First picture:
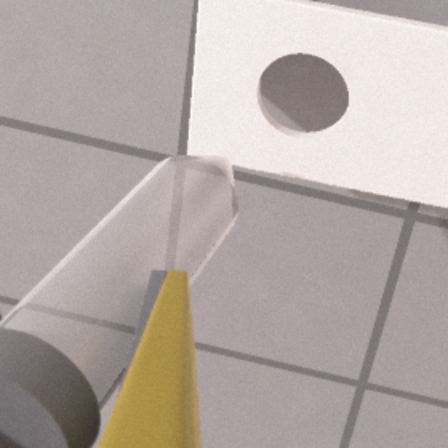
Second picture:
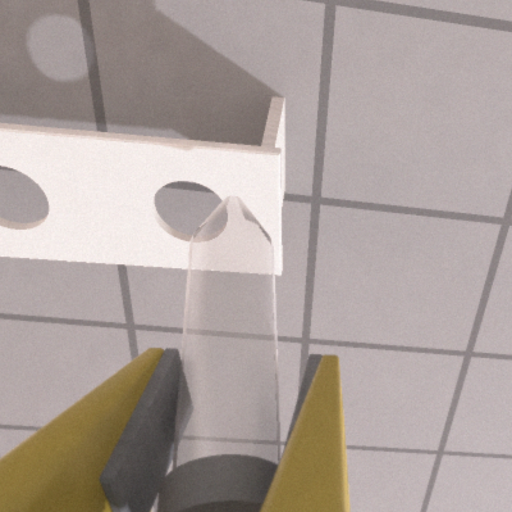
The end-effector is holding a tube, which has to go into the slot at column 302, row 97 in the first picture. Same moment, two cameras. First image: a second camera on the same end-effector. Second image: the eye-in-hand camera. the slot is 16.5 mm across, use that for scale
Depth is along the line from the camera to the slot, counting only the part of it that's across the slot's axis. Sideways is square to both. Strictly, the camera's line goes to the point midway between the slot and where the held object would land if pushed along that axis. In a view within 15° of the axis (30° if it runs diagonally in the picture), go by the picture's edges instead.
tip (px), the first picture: (221,165)
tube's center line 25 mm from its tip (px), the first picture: (166,230)
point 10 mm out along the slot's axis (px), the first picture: (293,122)
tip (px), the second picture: (233,203)
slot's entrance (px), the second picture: (190,212)
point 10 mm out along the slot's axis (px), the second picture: (181,239)
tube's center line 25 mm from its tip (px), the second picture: (231,288)
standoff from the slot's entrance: 10.6 mm
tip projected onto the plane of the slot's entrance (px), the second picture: (240,175)
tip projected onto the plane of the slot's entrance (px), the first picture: (234,137)
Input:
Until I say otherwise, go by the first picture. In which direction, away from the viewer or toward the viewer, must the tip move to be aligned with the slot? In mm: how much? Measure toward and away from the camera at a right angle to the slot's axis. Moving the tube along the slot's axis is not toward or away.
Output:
toward, 13.1 mm
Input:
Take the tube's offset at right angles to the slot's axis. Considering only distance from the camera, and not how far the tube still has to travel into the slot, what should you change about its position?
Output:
Move it closer to the camera
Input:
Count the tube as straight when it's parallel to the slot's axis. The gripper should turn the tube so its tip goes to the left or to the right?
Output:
So the tip goes to the left.
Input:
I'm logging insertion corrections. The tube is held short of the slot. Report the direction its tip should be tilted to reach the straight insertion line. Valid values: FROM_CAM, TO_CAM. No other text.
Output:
TO_CAM
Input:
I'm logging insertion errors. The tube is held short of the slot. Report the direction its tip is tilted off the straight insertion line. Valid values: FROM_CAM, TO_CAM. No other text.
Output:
FROM_CAM
